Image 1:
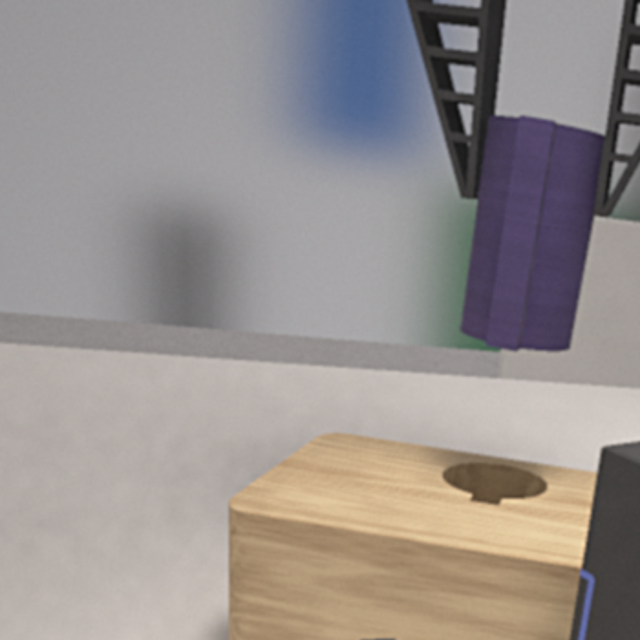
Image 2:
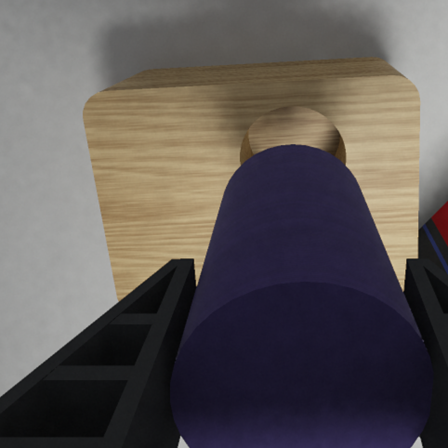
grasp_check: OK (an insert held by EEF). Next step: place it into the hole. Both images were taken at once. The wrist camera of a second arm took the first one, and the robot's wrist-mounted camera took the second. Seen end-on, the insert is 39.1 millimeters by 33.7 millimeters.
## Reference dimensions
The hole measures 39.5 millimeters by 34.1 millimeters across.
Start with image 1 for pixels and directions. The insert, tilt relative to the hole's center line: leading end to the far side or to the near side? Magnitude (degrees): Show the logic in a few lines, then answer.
If it were straight, the insert would be seen about 81° from end-on
It's seen about 81° from end-on
Its rear end leans 81 - 81 = 0°
=> 0°

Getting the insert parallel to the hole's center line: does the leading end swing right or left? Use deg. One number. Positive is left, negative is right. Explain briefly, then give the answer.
Leading end at (515, 338)
50 mm back along its center line: (543, 160)
If it were straight, that would be at (537, 159)
The difference has a component of 6.9 px right
At about 3.57 px/mm, that's 6.9 / 3.57 = 1.9 mm
Its rear end leans asin(1.9 / 50) = 2° that way, so its leading end points left
=> -2

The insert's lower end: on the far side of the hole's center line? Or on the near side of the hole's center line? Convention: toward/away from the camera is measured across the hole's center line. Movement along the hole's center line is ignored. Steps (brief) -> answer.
Image 1: leading end at (515, 338), hole at (495, 480)
Image 2: leading end at (293, 213), hole at (293, 158)
Let g be the gap along the axis, d the offset away from image 1's camera, and s the offset to the right in image 1
s ≈ 0.9 mm
In image 1 it looks 43.1 mm out along the axis: 0.95 g + 0.32 d = 43.1
In image 2 it looks 12.8 mm out along the axis: 0.3 g - 0.93 d - 0.21 s = 12.8
Solving: g = 45.2 mm, d = 0.6 mm
=> Far side

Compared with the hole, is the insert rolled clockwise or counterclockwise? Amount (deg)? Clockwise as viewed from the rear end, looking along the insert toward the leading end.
Clockwise, 3°
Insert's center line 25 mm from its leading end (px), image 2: (296, 266)
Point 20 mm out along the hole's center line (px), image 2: (291, 180)
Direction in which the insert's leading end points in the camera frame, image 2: [-0.04, -0.31, 0.95]
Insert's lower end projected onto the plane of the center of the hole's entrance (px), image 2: (295, 155)
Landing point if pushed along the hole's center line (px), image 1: (498, 479)

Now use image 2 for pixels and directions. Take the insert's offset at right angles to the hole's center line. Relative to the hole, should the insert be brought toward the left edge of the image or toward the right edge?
It should be brought toward the left edge.

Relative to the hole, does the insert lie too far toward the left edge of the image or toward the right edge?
It lies too far toward the right edge.

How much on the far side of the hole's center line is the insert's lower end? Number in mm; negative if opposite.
-1.0

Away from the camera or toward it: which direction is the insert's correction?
Away from the camera.
